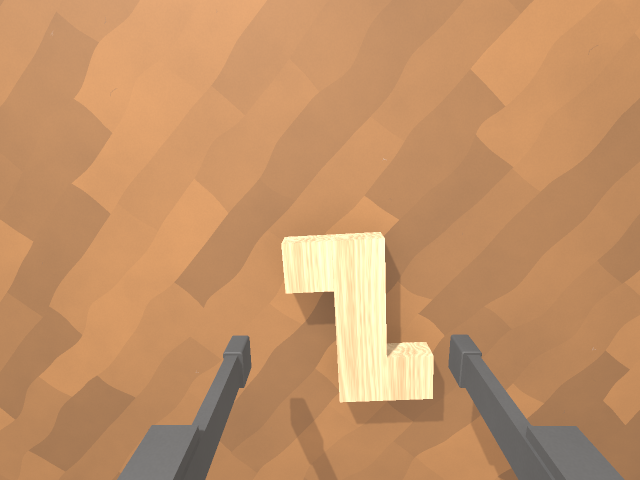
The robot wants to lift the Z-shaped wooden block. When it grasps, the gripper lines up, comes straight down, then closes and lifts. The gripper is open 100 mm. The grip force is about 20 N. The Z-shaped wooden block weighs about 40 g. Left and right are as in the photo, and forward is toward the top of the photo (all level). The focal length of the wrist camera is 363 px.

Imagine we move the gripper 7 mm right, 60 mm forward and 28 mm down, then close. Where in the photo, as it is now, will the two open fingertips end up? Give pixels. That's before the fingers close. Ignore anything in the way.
(268, 225) and (454, 223)

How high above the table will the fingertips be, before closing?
7 mm

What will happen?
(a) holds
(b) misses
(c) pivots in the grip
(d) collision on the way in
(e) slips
e

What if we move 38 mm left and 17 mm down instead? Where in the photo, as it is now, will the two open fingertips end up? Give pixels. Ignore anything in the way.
(189, 334) and (369, 333)

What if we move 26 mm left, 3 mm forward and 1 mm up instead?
(199, 347) and (398, 346)

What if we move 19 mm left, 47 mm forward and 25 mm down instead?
(220, 248) and (405, 247)

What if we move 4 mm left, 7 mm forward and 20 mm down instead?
(250, 322) and (431, 321)

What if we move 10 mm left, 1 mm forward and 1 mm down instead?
(231, 347) and (428, 347)

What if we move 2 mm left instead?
(247, 351) and (445, 351)

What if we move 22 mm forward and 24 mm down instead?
(257, 293) and (438, 292)

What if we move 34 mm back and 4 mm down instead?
(255, 404) and (441, 404)
